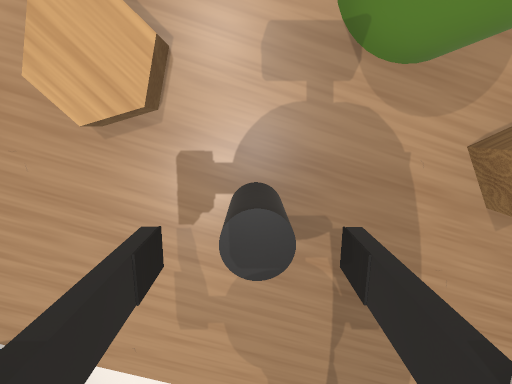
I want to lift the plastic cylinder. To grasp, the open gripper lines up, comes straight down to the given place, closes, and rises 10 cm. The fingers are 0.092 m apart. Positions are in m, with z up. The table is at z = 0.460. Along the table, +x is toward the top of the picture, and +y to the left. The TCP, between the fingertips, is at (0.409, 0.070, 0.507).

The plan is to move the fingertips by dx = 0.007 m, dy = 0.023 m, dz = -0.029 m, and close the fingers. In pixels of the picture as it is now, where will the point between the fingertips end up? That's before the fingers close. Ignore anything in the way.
(213, 216)

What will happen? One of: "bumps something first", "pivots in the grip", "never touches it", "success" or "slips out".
success
